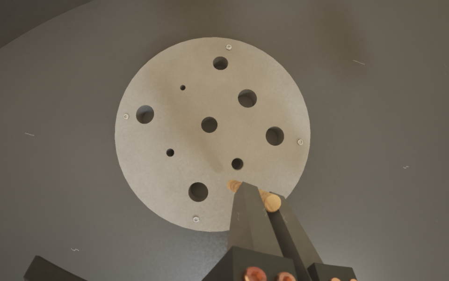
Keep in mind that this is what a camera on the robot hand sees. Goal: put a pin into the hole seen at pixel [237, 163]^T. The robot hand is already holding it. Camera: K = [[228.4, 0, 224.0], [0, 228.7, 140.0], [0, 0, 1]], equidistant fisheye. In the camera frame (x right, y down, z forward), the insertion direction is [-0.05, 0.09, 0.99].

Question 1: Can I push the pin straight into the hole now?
Not yet. Swing the pin's back end 10° left, pivoting on its tip. Shift the pin 4.5 mm right and 12.3 mm up in the image. Then guide it straight in.

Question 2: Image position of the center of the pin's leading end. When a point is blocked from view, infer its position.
x=232, y=184

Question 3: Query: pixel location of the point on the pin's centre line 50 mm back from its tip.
x=265, y=200

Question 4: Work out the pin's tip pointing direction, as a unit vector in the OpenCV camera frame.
[-0.23, 0.06, 0.97]

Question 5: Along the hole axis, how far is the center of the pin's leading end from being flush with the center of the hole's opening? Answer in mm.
Can't tell exactly from nearly end-on: probably 9 to 25 mm. A side view would help.

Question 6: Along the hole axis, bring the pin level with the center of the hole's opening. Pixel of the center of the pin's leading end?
x=230, y=182
